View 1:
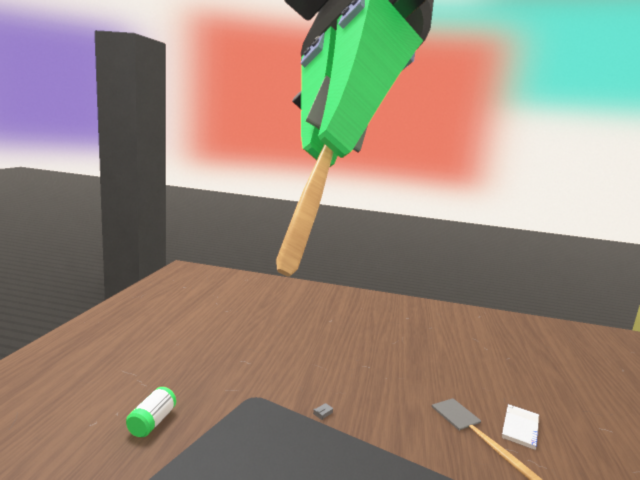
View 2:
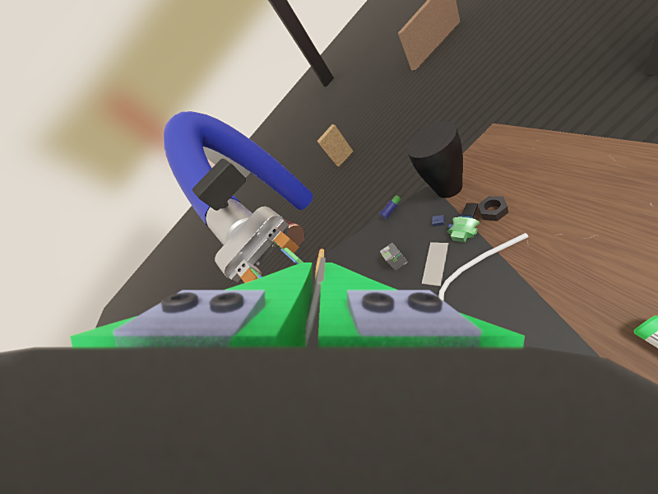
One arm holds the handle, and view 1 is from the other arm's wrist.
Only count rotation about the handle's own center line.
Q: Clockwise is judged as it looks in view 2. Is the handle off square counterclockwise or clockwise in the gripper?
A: Clockwise

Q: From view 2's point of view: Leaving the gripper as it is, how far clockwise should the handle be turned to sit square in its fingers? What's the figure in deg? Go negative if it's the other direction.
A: -14
